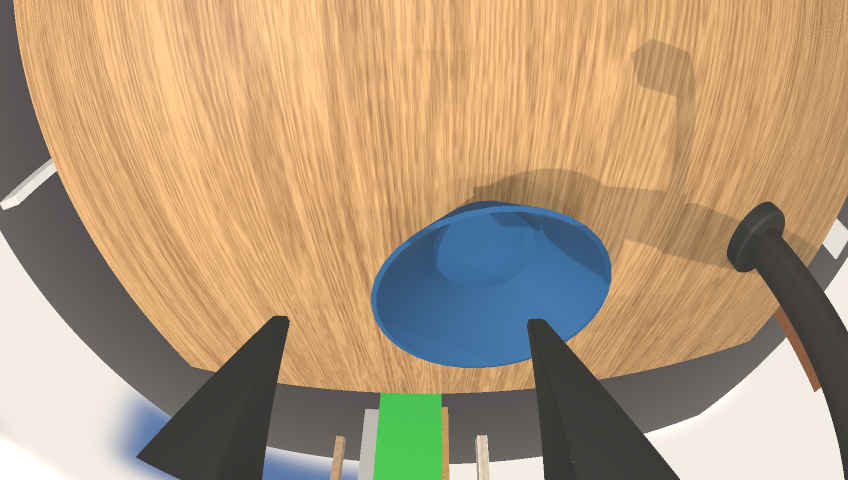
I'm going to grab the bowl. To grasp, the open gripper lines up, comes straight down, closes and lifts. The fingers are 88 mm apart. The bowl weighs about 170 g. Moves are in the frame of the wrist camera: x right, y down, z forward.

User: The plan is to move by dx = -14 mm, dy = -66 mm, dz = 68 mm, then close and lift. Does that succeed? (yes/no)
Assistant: no
